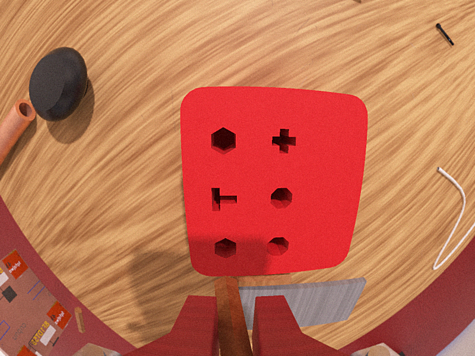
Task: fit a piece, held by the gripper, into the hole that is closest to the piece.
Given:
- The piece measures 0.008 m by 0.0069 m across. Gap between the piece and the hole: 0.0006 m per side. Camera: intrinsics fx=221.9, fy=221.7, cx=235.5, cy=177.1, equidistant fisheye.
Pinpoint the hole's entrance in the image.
[225, 248]
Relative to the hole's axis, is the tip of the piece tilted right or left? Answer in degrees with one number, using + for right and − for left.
-5
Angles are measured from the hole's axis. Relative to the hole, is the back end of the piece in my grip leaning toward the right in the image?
Yes
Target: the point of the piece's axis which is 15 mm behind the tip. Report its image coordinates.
[230, 320]
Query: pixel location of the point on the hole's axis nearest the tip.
[225, 277]
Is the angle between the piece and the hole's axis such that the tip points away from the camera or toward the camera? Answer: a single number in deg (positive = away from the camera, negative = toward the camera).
1
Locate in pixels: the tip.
[225, 284]
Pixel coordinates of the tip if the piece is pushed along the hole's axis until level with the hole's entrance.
[225, 255]
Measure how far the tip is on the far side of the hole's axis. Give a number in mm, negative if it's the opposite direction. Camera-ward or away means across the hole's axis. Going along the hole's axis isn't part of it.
3
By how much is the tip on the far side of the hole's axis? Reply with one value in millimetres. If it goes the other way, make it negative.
3
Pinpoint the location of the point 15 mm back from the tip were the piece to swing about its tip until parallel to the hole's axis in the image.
[225, 320]
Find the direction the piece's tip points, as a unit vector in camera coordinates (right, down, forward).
[-0.13, -0.24, 0.96]
